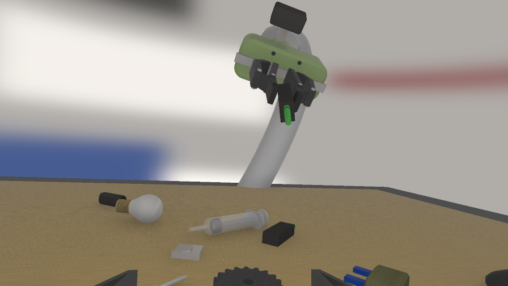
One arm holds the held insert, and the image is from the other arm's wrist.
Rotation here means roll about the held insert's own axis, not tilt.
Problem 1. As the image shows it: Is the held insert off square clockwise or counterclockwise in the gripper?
Counterclockwise

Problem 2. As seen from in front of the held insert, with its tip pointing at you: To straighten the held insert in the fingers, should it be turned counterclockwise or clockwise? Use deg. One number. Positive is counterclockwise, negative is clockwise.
-27

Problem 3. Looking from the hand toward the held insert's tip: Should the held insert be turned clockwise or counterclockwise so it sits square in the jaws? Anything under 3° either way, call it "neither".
Counterclockwise
